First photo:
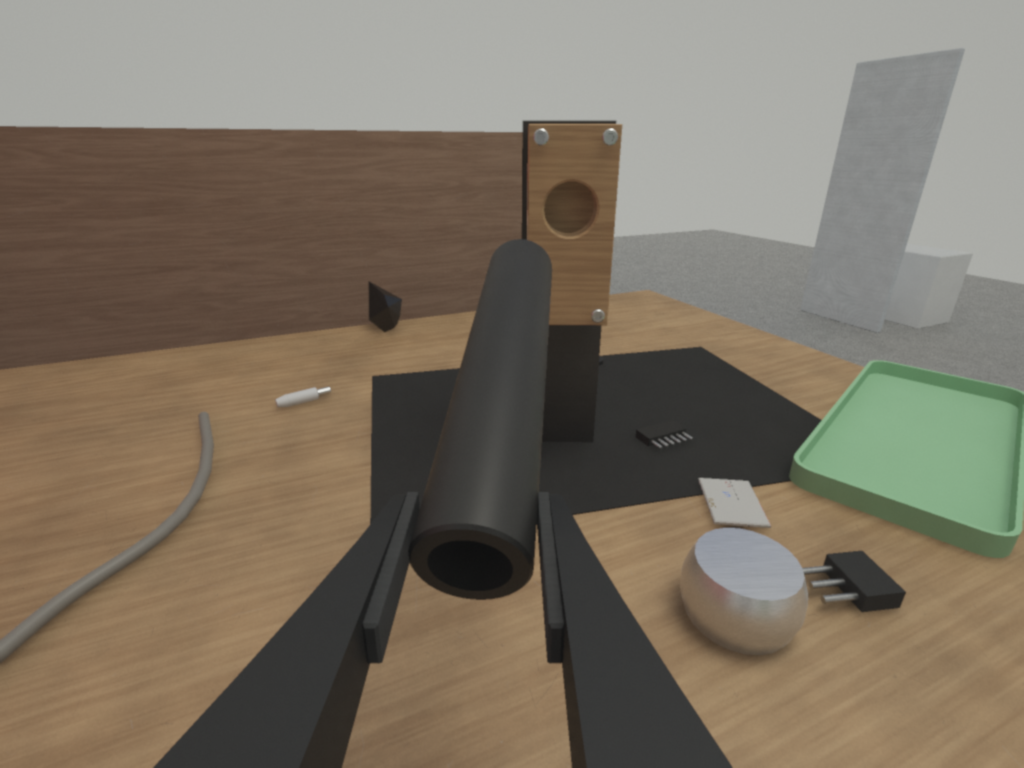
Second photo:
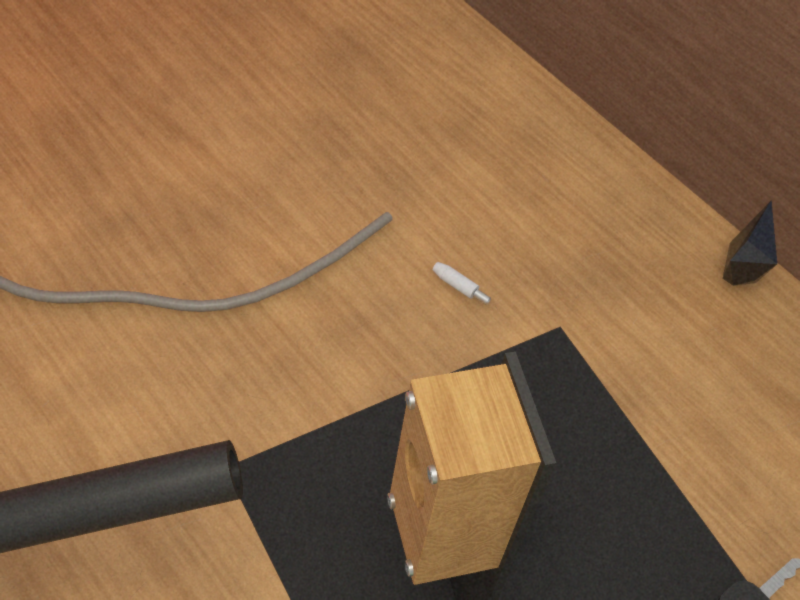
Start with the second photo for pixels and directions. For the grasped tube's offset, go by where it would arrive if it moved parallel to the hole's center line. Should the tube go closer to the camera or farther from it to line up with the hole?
Closer
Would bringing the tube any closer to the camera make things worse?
No
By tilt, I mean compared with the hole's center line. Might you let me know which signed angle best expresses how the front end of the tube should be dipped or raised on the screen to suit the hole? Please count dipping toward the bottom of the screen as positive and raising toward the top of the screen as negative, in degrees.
+2°
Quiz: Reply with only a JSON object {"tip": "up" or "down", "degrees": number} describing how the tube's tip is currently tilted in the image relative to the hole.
{"tip": "up", "degrees": 2}
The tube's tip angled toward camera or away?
toward
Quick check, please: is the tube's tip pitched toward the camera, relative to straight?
Yes
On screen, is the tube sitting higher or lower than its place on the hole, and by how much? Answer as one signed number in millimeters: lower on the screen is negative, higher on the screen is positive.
+14.5 mm
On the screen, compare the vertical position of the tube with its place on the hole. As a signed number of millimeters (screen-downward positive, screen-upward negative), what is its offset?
-14.5 mm
